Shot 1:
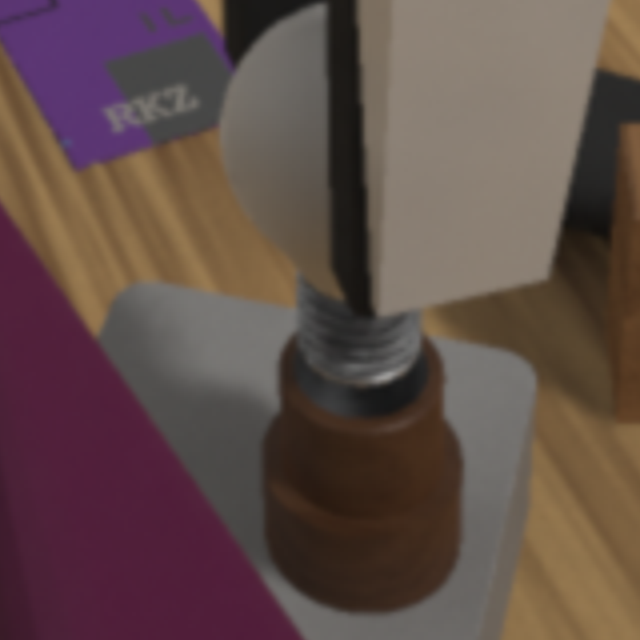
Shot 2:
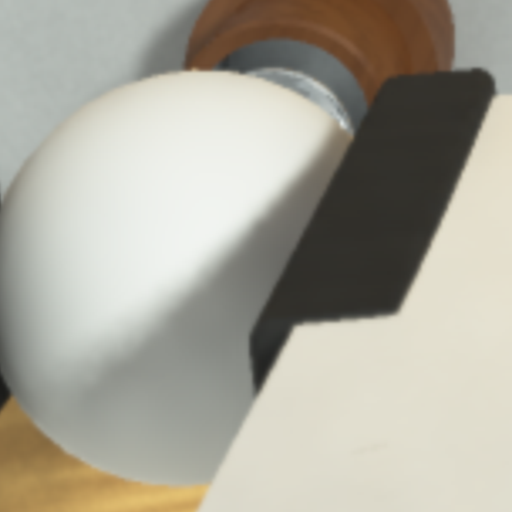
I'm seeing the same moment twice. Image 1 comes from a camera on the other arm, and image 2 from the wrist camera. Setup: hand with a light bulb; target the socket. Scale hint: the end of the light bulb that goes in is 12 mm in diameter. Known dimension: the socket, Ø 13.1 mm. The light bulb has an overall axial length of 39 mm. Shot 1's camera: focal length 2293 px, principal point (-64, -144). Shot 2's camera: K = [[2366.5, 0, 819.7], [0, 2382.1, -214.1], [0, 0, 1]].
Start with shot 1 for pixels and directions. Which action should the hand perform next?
It's lined up and straight, so guide it straight in.
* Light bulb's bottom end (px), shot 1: (359, 342)
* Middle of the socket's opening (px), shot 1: (360, 367)
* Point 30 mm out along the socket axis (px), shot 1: (359, 138)
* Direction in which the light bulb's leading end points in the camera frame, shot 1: [0.11, 0.82, 0.57]
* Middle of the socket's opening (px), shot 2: (281, 125)
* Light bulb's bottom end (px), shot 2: (275, 144)
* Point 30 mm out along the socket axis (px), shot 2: (191, 267)
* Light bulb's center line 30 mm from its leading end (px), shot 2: (184, 293)
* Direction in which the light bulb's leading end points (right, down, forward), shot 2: [-0.04, -0.15, 0.99]
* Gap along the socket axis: 3.9 mm
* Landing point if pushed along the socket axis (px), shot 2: (285, 128)
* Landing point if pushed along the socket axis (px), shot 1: (359, 370)
